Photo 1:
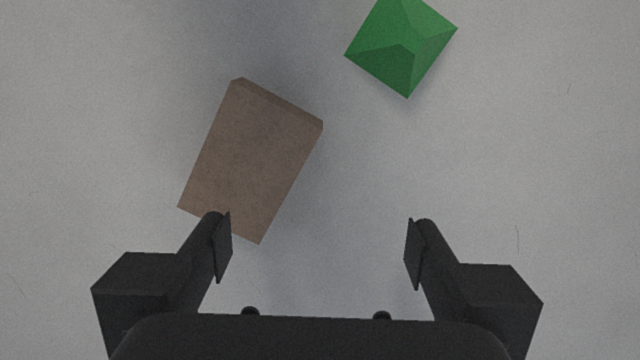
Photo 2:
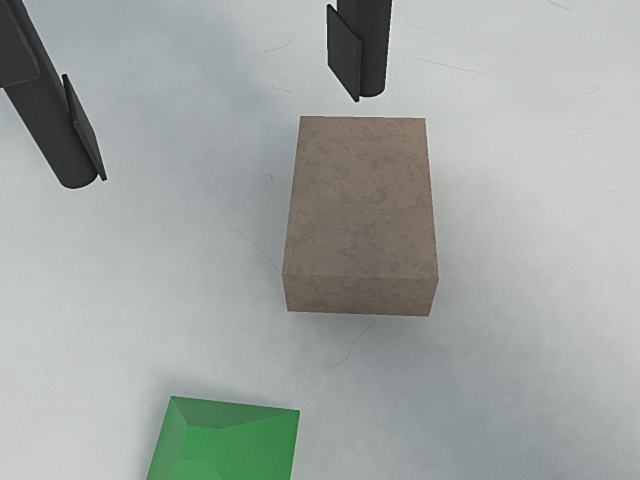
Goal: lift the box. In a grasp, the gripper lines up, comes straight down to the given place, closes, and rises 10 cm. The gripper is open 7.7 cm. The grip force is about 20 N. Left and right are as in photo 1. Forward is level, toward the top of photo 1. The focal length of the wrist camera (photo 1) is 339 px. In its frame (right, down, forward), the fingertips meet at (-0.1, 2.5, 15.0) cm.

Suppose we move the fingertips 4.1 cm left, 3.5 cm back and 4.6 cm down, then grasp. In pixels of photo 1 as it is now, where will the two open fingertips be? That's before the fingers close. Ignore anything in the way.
(188, 244) and (315, 248)

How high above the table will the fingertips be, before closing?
0.9 cm

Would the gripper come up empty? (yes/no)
yes

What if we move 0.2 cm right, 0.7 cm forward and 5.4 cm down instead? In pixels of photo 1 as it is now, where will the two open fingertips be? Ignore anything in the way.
(257, 176) and (389, 181)

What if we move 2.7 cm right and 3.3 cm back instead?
(294, 293) and (455, 299)

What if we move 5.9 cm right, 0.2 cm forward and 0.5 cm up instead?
(366, 236) and (548, 242)
